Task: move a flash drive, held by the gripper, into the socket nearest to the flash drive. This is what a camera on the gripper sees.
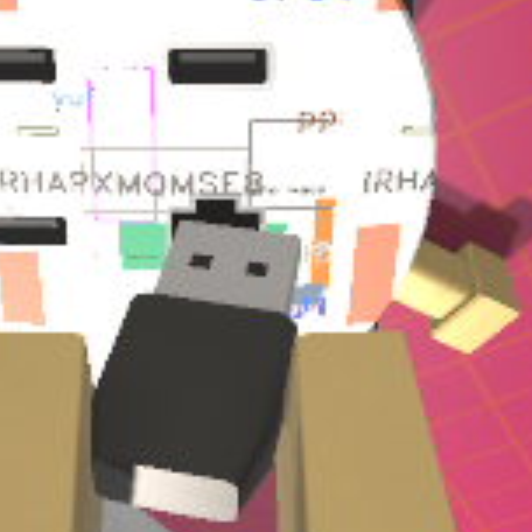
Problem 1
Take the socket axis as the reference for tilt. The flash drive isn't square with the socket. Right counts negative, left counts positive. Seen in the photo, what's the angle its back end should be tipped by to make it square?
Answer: -14°
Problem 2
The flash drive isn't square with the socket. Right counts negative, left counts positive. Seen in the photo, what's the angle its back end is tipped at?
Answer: 14°
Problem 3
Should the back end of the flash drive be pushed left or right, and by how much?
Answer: Right, 14°
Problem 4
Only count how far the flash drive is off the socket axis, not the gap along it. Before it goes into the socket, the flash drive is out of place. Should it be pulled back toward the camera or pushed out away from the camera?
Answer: Pulled back
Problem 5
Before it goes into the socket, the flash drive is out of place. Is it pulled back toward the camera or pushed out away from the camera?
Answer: Pushed out
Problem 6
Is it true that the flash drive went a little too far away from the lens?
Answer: Yes
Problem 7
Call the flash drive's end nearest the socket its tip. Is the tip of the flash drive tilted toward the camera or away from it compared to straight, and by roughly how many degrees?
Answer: Toward the camera, 5°
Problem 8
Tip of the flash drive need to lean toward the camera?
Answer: No
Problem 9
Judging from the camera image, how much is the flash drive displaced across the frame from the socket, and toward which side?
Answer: 1.3 mm toward the right
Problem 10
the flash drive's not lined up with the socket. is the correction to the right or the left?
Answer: to the left
